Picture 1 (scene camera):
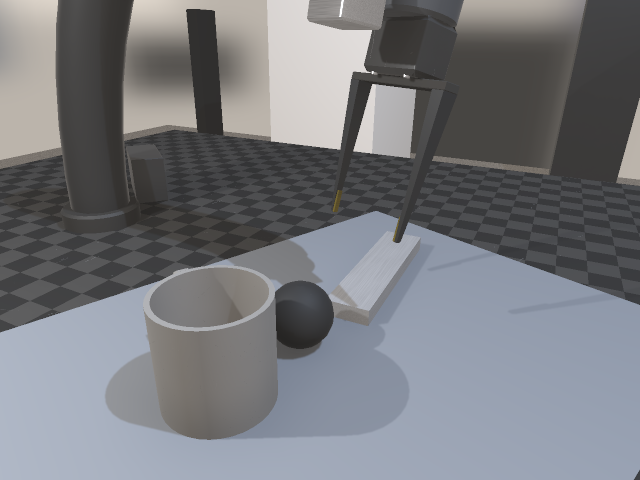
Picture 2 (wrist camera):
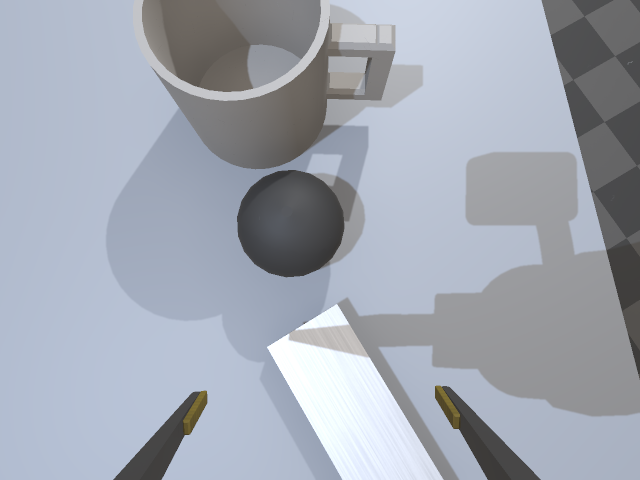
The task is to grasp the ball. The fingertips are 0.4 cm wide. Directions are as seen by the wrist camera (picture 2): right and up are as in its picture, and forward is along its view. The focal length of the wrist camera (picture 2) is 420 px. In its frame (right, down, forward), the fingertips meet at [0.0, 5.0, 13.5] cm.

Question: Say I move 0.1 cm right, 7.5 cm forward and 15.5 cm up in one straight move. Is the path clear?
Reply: No.
